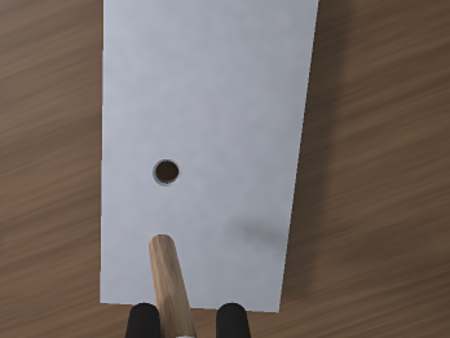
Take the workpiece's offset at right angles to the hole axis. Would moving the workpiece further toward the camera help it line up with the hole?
Yes
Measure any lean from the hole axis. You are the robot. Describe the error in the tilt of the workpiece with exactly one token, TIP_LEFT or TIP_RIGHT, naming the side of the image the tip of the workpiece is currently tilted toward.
TIP_LEFT
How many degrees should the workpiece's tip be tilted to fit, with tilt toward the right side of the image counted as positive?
7°
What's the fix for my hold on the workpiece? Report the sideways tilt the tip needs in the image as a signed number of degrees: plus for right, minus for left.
7°
